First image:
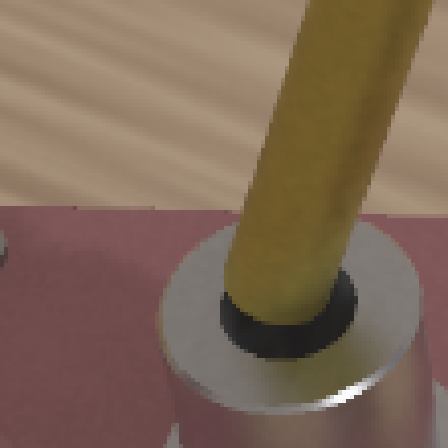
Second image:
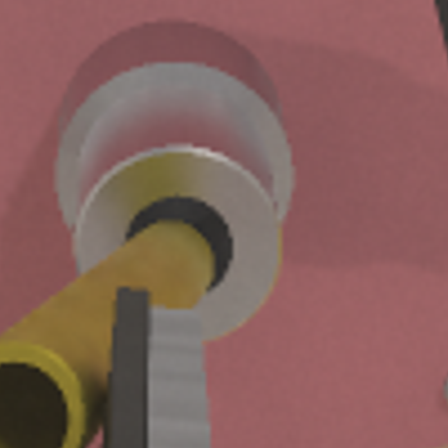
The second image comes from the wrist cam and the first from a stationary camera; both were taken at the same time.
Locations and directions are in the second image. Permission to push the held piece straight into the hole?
Not yet. Swing the held piece's back end 5 degrees right and 18 degrees away from the camera, pivoting on its tip. Shift the held piece 1 mm right and 1 mm toward the camera. Then push it straight in.
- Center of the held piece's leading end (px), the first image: [276, 281]
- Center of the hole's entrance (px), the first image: [288, 306]
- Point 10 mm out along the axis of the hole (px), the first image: [271, 206]
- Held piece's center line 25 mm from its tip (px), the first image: [362, 26]
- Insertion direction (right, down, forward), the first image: [0.20, 0.59, 0.79]
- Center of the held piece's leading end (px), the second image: [170, 265]
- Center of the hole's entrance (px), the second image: [178, 248]
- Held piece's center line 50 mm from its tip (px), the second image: [104, 330]
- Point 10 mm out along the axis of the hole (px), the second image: [181, 295]
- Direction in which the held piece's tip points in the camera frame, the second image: [0.13, 0.18, 0.98]
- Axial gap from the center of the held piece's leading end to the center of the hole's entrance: 1 mm
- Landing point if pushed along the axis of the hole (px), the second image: [170, 259]
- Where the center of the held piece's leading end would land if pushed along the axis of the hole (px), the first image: [278, 294]
